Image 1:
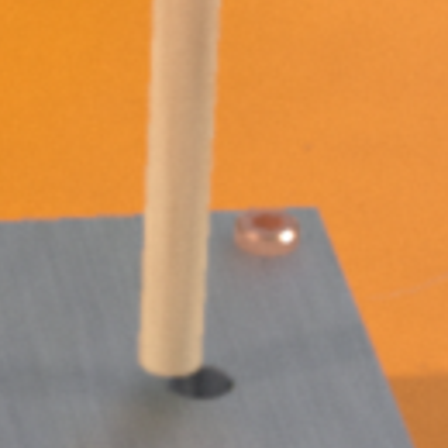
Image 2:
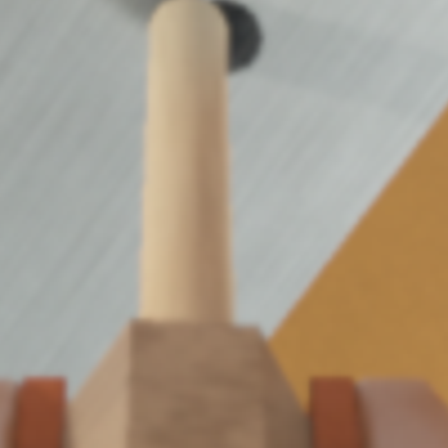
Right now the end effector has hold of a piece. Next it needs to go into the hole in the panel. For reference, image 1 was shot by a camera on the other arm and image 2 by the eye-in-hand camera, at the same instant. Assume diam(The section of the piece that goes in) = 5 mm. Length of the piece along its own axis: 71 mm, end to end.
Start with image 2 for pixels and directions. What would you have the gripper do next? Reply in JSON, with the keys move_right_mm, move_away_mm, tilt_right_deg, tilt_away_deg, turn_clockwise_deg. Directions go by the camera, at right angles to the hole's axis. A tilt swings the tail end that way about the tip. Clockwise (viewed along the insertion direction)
{"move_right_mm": 2.2, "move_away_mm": 1.4, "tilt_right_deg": 0, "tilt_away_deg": 0, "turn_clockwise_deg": 0}
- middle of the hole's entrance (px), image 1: (199, 381)
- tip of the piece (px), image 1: (170, 360)
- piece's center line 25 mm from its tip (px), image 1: (183, 75)
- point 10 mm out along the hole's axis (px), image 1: (205, 272)
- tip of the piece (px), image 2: (187, 31)
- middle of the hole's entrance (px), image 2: (221, 38)
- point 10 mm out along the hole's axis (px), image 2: (222, 92)
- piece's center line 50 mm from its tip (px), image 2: (187, 378)
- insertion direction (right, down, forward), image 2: [0.00, -0.40, 0.92]
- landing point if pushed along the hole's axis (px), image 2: (187, 19)
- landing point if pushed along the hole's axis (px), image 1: (169, 384)
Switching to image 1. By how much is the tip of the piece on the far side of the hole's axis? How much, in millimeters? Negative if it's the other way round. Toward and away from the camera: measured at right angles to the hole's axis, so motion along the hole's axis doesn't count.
-1
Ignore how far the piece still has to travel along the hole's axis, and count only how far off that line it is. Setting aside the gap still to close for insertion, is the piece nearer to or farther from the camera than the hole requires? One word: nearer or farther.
nearer
